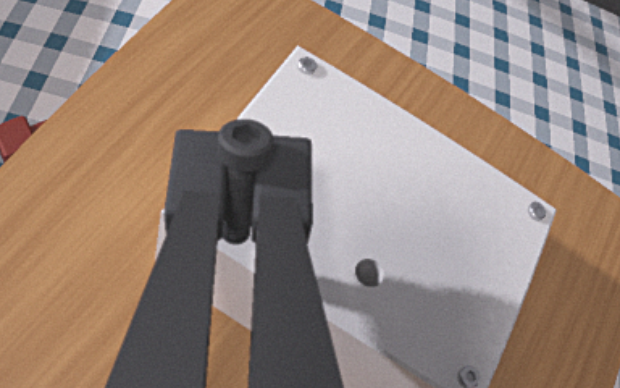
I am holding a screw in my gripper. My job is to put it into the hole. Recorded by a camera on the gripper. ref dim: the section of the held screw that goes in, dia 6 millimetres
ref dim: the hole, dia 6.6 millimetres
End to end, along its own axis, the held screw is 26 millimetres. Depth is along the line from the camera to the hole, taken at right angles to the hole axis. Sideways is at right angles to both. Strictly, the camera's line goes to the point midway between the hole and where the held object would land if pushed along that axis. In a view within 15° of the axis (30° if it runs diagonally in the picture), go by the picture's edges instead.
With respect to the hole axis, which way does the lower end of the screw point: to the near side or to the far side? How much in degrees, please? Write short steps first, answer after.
Lower end at (235, 233)
20 mm back along its center line: (243, 158)
If it were straight, that would be at (253, 182)
The difference has a component of 17.2 px to the far side
At about 5.06 px/mm, that's 17.2 / 5.06 = 3.4 mm
Its rear end leans asin(3.4 / 20) = 10° that way, so its lower end points to the near side
Answer: Near side, 10°
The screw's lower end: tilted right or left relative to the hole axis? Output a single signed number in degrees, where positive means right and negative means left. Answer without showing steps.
11
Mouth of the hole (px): (369, 272)
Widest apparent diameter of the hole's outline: 31 px
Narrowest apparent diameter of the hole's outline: 26 px
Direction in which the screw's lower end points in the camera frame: [-0.08, 0.68, 0.73]
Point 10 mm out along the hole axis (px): (385, 253)
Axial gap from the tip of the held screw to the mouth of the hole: 9.7 mm
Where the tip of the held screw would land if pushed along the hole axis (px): (227, 253)
